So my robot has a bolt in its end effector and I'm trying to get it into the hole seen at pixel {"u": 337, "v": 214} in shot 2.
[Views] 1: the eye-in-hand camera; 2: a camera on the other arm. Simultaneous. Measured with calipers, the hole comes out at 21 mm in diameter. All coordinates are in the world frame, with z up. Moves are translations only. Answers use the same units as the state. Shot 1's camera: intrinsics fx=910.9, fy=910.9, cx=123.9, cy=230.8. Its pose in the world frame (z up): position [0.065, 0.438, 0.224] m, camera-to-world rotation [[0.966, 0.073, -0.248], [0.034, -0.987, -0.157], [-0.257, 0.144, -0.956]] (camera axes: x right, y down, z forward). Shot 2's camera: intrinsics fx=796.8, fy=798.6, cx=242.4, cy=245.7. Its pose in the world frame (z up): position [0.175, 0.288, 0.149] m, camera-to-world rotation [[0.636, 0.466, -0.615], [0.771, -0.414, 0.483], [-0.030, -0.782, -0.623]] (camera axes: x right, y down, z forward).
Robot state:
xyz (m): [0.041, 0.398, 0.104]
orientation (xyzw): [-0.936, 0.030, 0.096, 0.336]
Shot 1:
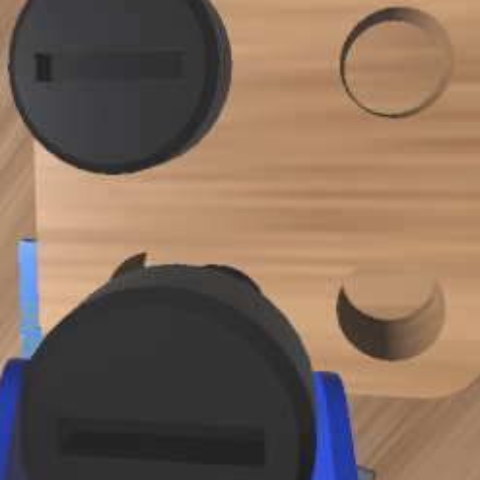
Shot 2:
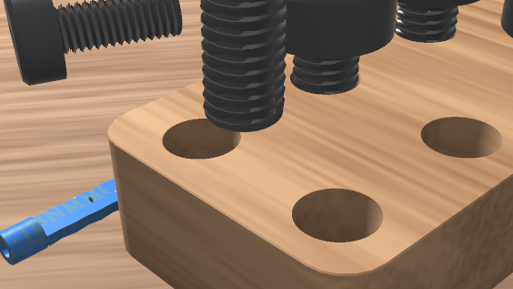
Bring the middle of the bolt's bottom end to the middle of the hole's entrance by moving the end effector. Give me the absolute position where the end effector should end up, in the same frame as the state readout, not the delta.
[0.073, 0.399, 0.091]

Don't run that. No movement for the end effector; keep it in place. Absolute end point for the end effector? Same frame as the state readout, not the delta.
[0.041, 0.398, 0.104]
